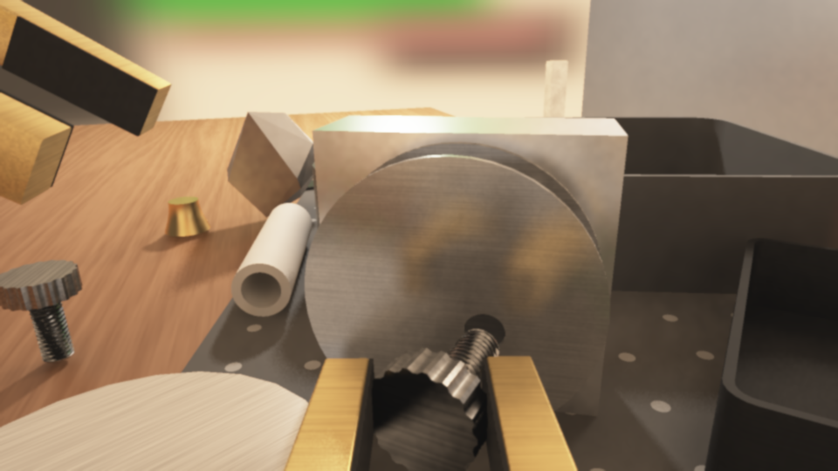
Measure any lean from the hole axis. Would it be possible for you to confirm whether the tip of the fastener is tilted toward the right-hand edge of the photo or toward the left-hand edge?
It is tilted toward the right-hand edge.
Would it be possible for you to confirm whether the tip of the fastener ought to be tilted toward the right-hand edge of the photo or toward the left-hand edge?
It ought to be tilted toward the left-hand edge.
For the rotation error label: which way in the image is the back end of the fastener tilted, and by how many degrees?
Left, 15.1°
